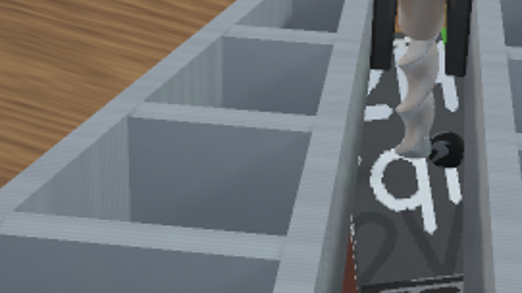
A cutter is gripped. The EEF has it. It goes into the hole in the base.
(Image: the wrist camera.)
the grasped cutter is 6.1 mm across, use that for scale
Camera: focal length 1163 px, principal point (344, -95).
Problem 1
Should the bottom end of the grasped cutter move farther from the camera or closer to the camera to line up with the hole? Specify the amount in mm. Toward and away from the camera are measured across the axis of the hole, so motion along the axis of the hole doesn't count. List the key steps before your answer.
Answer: Bottom at (412, 151), hole at (446, 149)
Gap along the axis ≈ 6.0 mm
Pushed straight in, it lands at (411, 165)
Its miss has a component of 20.0 px closer to the camera
Scale that way ≈ 5.53 px/mm
Offset = 20.0 / 5.53 = 3.6 mm
Answer: Farther, 3.6 mm
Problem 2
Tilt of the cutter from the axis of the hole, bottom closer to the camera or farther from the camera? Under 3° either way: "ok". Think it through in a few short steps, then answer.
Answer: Bottom at (412, 151)
30 mm back along its center line: (418, 66)
If it were straight, that would be at (419, 66)
The difference has a component of 0.3 px farther from the camera
At about 6.22 px/mm, that's 0.3 / 6.22 = 0.0 mm
Its top leans asin(0.0 / 30) = 0° that way
Answer: ok
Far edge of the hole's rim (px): (448, 131)
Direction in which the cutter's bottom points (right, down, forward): [0.02, 0.58, 0.81]
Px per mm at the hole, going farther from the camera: 5.5
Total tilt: 0°
